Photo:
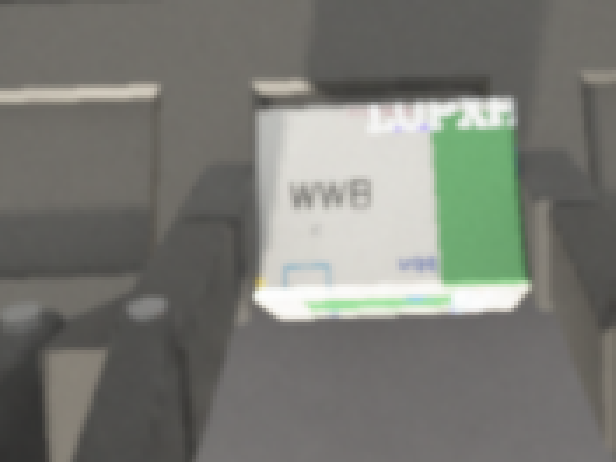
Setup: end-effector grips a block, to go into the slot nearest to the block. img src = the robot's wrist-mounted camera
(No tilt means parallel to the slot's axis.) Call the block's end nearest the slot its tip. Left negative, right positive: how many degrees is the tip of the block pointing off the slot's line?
3°
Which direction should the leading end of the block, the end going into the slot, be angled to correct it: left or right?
left
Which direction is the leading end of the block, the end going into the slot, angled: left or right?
right
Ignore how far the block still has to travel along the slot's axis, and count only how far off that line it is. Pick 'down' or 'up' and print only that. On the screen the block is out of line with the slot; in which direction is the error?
down
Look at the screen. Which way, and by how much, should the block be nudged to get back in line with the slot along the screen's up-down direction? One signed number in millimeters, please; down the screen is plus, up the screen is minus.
-12.9 mm
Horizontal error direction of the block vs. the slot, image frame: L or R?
R
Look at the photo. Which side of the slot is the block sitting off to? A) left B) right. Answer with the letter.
B
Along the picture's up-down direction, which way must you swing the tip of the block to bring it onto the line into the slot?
Upward
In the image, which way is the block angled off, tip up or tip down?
Tip down
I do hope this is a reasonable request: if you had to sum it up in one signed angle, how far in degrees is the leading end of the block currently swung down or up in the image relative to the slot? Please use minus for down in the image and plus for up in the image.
-8°
